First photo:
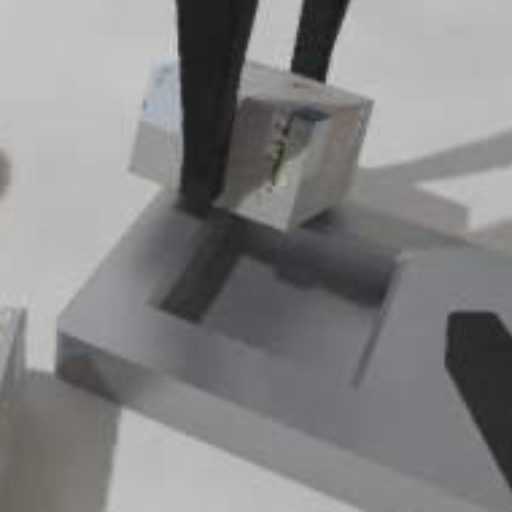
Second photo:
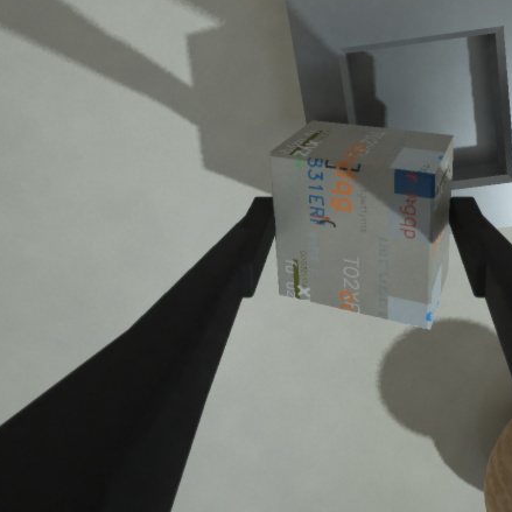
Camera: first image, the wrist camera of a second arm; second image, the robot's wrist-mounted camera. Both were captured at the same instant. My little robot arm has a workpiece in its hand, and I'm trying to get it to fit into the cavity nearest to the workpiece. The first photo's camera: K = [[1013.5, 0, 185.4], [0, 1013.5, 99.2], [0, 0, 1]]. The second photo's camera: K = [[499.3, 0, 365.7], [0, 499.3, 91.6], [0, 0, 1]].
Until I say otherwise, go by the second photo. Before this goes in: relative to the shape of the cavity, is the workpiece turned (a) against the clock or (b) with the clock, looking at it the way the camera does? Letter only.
b
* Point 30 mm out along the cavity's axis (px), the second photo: [444, 150]
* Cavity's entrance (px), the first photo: [285, 277]
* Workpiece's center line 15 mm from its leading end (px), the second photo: [364, 218]
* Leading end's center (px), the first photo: [241, 185]
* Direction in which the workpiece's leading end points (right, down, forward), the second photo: [0.32, -0.26, 0.91]
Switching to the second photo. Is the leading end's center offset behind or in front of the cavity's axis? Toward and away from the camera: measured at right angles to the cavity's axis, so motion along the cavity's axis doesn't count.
Behind
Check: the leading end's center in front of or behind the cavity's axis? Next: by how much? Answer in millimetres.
17 mm behind
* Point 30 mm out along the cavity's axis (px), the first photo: [307, 173]
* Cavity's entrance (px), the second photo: [429, 117]
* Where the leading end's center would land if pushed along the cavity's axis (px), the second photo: [380, 183]
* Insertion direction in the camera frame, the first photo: [-0.11, 0.84, 0.53]
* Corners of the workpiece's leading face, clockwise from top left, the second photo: [315, 122], [451, 136], [446, 265], [320, 241]
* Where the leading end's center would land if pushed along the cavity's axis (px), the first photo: [237, 210]
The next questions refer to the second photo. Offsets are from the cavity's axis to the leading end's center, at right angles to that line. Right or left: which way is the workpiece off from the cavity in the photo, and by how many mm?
Left, 19 mm
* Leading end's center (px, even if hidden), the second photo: [380, 193]
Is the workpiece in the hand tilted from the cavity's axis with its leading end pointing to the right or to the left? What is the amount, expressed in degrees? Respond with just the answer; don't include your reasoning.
19° right
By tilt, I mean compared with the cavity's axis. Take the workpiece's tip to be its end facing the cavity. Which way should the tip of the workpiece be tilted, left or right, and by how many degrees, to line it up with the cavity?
Left, 19 degrees
